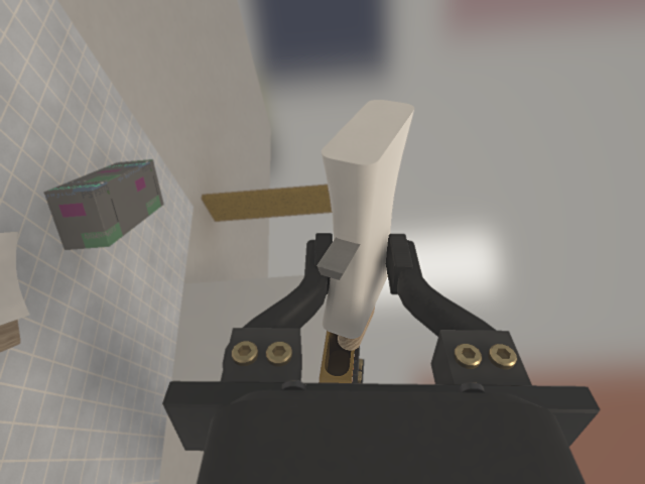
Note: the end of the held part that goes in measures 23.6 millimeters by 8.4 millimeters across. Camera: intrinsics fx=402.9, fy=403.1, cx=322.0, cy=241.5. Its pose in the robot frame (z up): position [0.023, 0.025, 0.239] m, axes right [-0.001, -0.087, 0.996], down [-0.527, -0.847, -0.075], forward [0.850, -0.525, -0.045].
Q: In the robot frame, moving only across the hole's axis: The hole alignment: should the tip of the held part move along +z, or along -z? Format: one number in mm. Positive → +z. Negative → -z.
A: -6.3
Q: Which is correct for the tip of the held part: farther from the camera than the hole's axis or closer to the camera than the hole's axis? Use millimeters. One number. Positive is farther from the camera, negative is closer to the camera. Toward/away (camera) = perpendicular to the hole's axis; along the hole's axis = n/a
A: +1.5
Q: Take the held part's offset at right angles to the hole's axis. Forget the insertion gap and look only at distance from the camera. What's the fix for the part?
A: Move it toward the camera.
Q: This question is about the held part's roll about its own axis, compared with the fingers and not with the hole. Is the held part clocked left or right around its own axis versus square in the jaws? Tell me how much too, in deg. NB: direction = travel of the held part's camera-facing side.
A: Left, 23°
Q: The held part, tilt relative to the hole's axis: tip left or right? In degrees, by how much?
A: 0°
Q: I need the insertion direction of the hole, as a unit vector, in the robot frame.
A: [0.13, -0.99, -0.08]
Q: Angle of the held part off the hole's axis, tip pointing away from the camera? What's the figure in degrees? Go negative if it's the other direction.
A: 0
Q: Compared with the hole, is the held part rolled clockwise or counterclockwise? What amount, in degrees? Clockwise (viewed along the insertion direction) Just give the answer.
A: Clockwise, 16°
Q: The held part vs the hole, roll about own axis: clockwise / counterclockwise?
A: Clockwise
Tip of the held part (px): (356, 326)
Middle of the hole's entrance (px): (339, 348)
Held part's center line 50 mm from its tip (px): (365, 217)
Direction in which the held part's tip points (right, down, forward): [0.00, 0.78, 0.63]
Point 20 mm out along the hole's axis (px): (340, 314)
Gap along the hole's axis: 12.1 mm
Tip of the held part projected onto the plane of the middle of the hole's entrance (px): (355, 346)
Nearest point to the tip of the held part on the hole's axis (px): (339, 328)
